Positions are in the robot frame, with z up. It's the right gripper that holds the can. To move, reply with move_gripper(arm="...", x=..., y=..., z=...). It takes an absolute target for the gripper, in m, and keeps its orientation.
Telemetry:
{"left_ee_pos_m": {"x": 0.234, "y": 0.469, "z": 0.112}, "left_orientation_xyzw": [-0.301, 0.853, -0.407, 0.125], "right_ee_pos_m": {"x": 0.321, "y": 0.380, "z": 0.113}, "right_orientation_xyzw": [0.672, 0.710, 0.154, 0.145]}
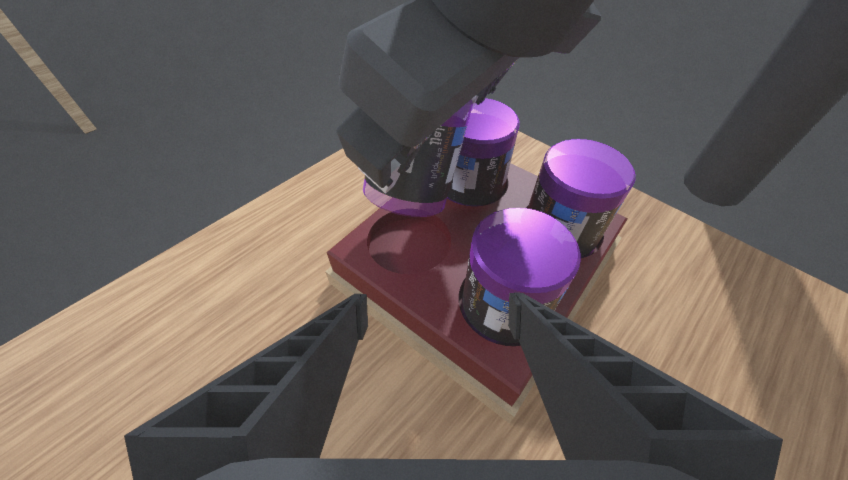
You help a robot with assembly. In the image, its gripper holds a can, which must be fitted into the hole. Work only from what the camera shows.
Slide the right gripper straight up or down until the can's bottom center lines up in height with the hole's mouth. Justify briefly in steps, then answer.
Now at {"x": 0.321, "y": 0.380, "z": 0.113}
Move by {"x": 0.000, "y": 0.000, "z": -0.035}
x: 0.321 + 0.000 = 0.321
y: 0.380 + 0.000 = 0.380
z: 0.113 - 0.035 = 0.078
=> move_gripper(arm="right", x=0.321, y=0.380, z=0.078)
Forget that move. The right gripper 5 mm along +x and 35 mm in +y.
move_gripper(arm="right", x=0.326, y=0.415, z=0.113)
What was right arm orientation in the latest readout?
[0.672, 0.710, 0.154, 0.145]
